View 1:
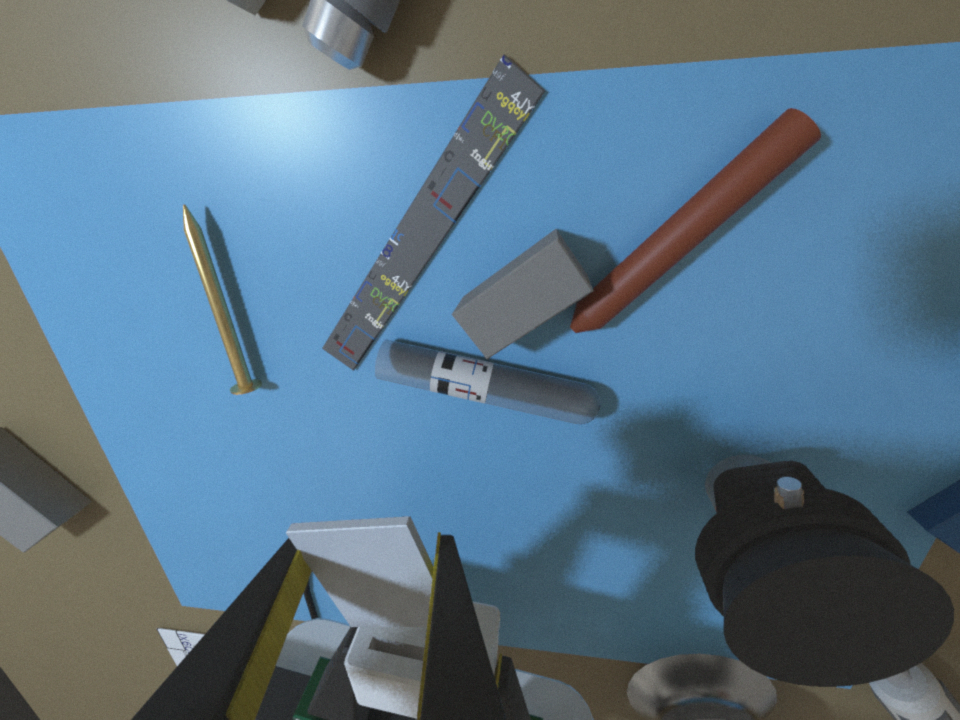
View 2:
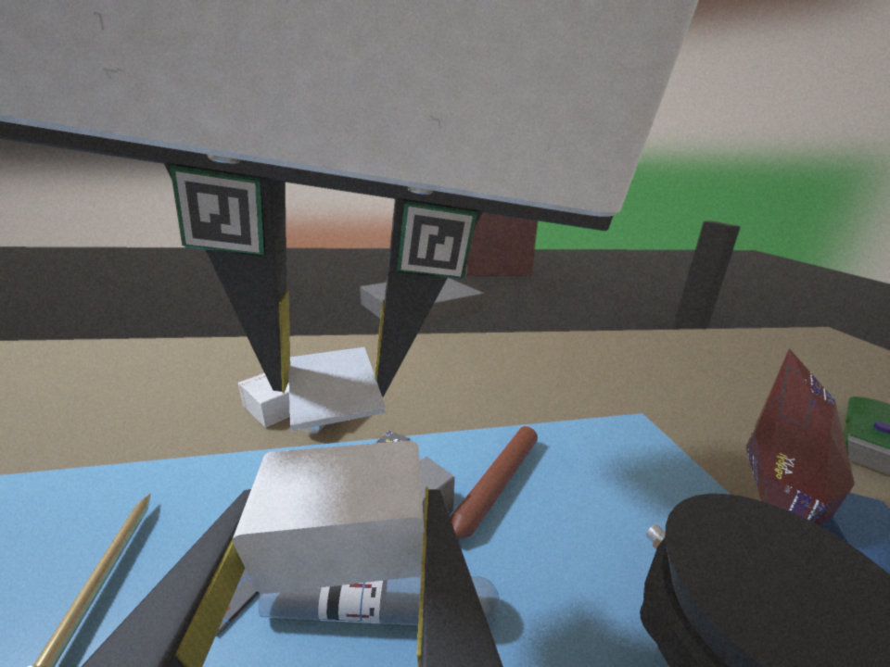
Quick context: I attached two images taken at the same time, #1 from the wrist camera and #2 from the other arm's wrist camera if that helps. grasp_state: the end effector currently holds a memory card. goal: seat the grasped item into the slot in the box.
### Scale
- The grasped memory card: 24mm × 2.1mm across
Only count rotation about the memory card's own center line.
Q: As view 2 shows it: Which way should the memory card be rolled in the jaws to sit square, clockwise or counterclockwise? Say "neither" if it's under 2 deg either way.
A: clockwise
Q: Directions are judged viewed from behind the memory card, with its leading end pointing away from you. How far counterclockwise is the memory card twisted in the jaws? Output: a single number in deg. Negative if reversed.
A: -7
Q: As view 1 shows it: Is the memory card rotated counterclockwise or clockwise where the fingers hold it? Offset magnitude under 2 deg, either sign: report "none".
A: clockwise
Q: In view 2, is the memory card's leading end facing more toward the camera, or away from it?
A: toward
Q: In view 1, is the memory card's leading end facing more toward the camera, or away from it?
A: away
